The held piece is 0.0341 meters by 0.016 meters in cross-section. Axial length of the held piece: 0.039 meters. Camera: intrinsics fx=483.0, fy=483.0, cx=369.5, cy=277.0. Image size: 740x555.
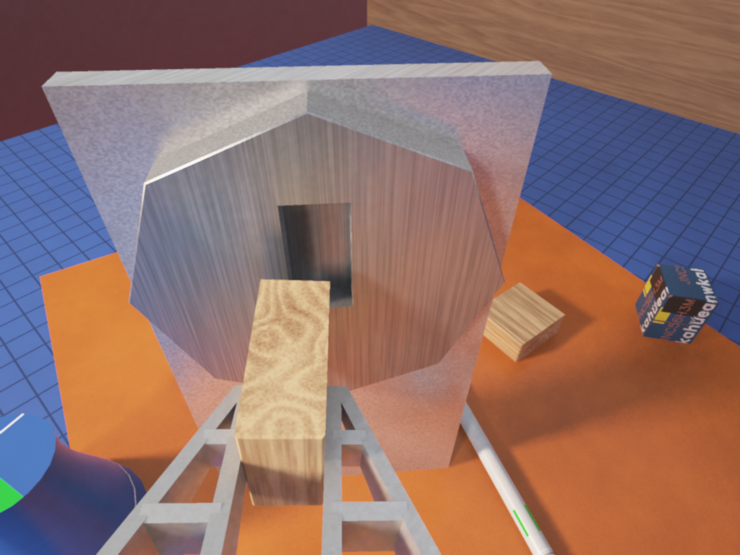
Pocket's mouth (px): [319, 261]
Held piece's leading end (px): [297, 324]
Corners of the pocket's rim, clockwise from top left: [277, 205], [350, 202], [352, 306], [292, 309]
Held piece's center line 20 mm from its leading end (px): [291, 392]
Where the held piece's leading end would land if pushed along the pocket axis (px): [298, 300]

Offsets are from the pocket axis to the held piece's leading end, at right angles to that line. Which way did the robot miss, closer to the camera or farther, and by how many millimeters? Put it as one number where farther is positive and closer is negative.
+14.2 mm

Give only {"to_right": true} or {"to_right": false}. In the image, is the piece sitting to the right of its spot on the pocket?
{"to_right": false}

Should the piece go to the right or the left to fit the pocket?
It should go to the right.

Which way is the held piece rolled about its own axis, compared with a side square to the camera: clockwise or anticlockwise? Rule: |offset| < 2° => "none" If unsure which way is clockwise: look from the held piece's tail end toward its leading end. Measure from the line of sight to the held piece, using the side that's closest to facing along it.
Anticlockwise

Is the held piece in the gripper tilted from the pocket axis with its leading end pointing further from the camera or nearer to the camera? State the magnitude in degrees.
3° nearer

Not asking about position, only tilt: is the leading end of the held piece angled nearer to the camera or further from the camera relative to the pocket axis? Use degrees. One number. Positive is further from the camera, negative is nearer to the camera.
-3

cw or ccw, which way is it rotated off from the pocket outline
cw

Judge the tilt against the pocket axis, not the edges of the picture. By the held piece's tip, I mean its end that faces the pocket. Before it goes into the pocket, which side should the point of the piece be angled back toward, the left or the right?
It should be angled back toward the left.

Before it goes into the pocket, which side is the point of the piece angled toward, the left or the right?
It's angled toward the right.
